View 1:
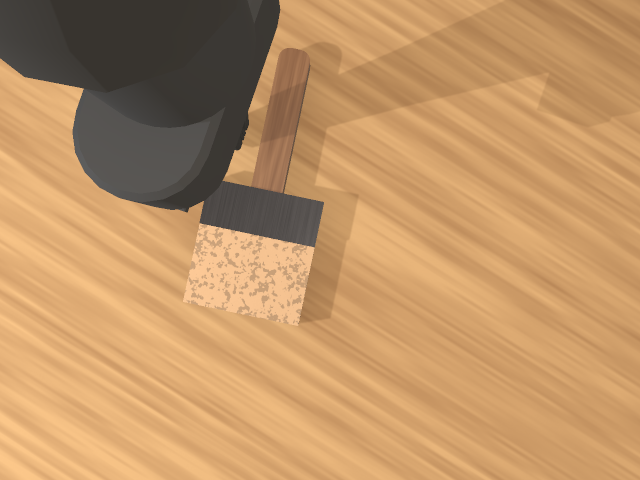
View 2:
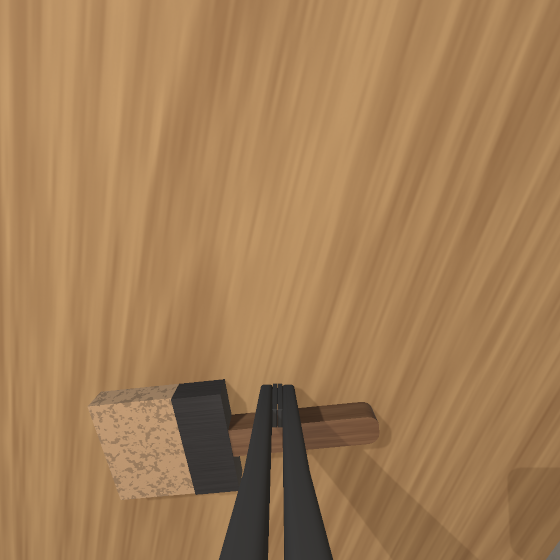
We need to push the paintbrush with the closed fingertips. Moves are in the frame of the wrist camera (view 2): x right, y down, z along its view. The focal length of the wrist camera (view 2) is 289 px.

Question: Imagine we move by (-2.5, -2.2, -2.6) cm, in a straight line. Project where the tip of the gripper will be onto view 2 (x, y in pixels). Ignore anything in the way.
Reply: (222, 366)

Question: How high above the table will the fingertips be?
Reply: 2.3 cm

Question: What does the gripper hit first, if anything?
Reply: Nothing

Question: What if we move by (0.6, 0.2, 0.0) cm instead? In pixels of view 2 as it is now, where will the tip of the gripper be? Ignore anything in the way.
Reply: (289, 394)

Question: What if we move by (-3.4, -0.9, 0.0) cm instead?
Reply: (216, 375)
